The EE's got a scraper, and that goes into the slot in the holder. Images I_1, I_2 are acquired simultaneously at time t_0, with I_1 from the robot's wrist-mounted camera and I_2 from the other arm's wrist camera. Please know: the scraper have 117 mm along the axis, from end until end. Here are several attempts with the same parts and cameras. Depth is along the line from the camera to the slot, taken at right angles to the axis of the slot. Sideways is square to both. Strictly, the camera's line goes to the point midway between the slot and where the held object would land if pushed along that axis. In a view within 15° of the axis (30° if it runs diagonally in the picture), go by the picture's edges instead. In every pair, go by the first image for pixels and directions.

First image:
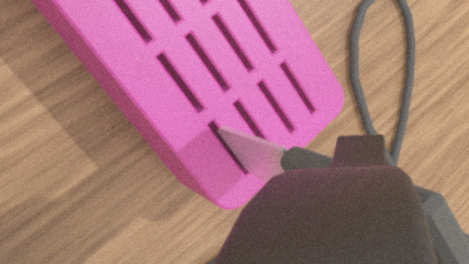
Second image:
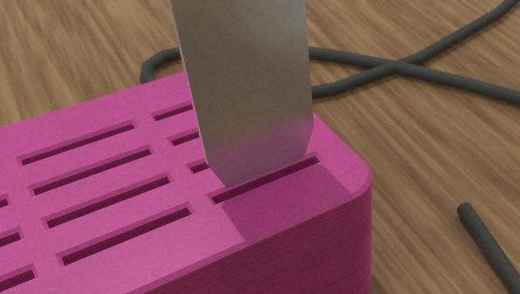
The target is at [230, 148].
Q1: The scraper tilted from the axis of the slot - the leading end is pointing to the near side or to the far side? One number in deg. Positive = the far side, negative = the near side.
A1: 0
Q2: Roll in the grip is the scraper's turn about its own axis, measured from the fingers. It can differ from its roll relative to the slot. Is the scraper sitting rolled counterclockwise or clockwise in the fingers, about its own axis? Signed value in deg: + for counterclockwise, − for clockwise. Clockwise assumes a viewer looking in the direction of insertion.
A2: 28
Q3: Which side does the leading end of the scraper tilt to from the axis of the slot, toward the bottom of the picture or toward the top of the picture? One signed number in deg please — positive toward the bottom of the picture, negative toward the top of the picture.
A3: 0
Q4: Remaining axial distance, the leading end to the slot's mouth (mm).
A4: 1.2 mm

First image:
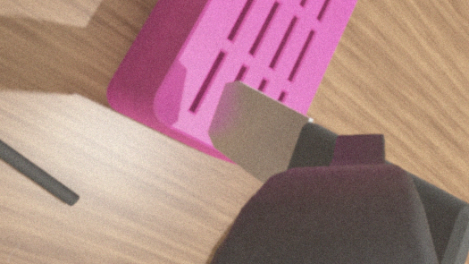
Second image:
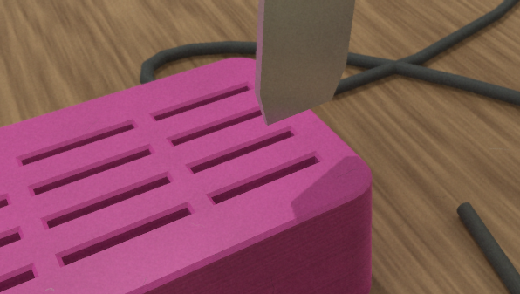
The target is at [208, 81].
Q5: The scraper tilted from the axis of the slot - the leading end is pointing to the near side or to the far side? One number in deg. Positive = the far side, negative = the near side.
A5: 3
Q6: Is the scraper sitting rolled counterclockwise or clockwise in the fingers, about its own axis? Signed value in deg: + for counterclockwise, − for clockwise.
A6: -24
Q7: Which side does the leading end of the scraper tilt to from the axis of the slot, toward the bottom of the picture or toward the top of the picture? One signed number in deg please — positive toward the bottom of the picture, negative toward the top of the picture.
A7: -10
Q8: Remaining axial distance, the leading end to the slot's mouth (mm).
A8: 14.2 mm
